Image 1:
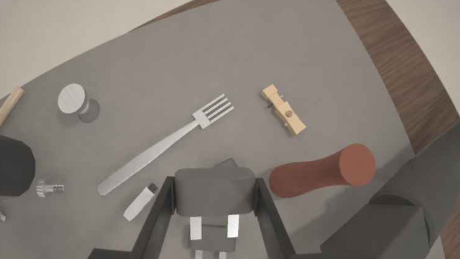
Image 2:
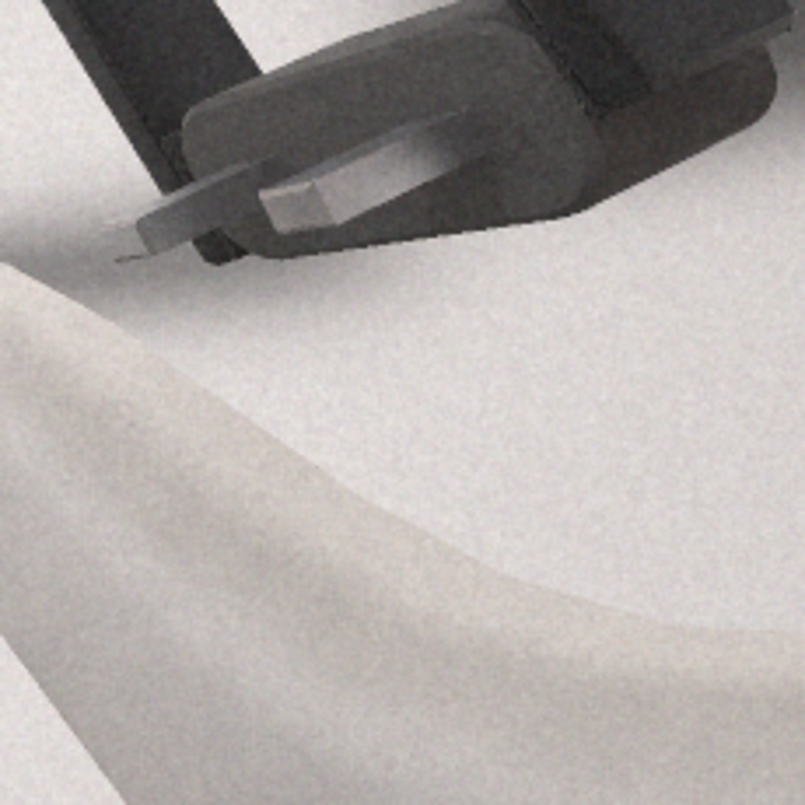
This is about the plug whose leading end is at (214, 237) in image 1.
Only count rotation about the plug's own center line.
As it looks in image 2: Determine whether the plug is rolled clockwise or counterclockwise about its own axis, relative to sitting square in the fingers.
Clockwise

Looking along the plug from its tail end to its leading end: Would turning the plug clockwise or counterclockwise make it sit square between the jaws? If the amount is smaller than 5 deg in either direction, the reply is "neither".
Clockwise

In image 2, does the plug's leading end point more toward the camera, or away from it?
Toward

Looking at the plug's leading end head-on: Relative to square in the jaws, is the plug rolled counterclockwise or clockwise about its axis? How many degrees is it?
Clockwise, 9 deg

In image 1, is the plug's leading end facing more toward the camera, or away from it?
Away
